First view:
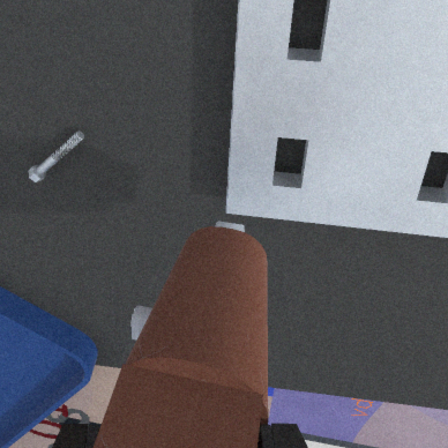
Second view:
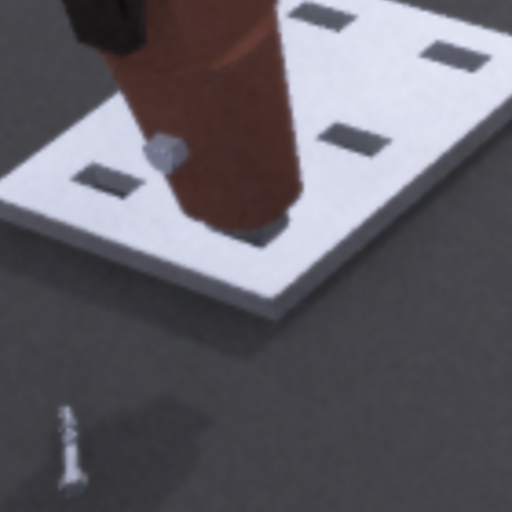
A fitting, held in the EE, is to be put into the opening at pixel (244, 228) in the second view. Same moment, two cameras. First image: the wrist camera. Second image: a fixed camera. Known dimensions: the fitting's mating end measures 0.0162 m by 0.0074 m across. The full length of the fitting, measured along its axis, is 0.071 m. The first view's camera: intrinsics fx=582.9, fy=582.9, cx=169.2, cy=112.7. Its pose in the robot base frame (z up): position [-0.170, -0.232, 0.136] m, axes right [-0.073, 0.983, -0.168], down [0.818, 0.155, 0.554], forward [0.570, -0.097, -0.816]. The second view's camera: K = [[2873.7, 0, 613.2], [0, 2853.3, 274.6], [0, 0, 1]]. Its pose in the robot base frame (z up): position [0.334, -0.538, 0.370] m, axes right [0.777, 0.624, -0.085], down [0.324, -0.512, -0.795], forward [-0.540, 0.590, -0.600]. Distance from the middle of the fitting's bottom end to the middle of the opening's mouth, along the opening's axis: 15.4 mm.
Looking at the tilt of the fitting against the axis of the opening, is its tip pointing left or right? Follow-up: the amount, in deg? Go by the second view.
Right, 5°
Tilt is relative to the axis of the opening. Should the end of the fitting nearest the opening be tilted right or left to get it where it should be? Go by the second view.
left
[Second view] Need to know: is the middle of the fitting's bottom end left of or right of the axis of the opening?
Right
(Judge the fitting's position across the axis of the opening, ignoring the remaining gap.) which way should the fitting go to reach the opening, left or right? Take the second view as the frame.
left
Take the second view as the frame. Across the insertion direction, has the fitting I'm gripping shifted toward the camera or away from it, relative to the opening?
It has shifted toward the camera.
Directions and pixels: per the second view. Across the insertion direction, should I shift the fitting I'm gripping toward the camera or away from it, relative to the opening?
I should shift it away from the camera.
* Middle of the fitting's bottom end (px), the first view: [229, 243]
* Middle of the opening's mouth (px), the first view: [289, 163]
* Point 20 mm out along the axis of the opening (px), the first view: [289, 214]
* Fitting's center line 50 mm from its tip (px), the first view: [191, 414]
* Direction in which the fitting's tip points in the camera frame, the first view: [0.24, -0.50, 0.83]
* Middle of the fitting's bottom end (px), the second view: [251, 228]
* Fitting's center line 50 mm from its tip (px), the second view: [189, 32]
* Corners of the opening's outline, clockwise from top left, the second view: [203, 228], [227, 209], [286, 229], [262, 249]
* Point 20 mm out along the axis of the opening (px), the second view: [229, 154]
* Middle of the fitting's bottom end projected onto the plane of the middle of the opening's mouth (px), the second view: [263, 286]
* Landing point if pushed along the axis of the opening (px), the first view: [234, 204]
